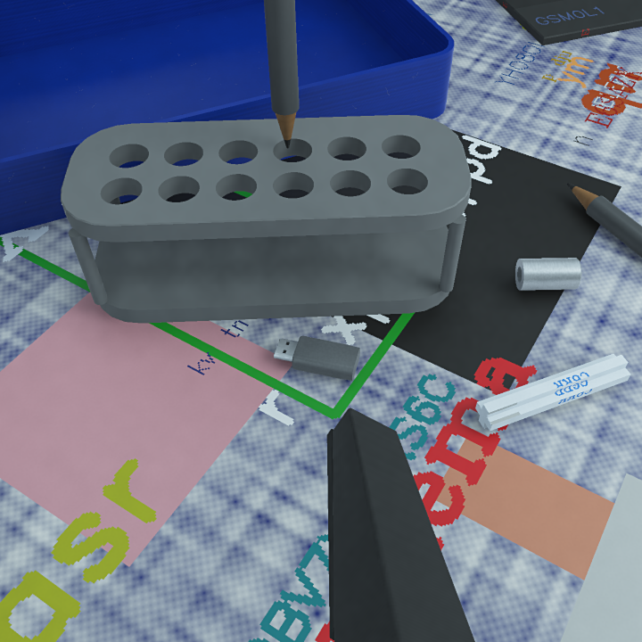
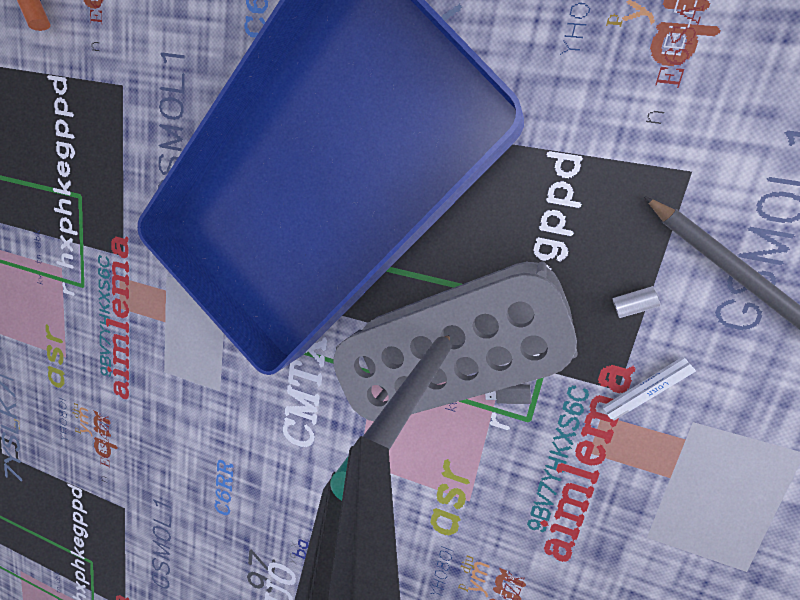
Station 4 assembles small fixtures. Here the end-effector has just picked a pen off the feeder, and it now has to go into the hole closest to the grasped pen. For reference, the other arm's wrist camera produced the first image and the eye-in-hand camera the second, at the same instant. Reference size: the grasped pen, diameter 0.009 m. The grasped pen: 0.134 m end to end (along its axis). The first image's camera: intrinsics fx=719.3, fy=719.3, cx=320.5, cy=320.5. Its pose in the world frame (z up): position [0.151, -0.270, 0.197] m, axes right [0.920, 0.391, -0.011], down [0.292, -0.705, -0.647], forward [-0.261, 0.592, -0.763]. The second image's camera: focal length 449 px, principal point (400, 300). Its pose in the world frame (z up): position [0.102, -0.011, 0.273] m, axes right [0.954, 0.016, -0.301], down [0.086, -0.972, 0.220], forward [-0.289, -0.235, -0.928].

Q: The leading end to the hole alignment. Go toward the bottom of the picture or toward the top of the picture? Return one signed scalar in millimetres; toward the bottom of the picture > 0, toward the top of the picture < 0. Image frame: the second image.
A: 0.7
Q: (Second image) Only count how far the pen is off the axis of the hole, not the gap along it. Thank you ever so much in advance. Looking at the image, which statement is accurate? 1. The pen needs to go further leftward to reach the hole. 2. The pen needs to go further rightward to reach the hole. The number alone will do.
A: 2
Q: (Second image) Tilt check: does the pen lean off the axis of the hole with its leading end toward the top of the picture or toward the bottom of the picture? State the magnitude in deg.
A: 0°
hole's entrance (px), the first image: (292, 150)
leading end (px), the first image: (287, 147)
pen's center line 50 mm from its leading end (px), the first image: (279, 4)
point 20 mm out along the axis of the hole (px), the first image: (290, 98)
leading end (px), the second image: (448, 335)
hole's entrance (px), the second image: (452, 337)
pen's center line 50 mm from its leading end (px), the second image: (425, 370)
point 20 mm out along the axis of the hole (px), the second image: (445, 349)
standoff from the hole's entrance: 0.2 mm
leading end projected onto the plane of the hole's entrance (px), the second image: (449, 335)
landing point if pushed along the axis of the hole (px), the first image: (287, 147)
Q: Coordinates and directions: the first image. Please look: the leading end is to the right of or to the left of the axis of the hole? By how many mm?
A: left, 1.6 mm
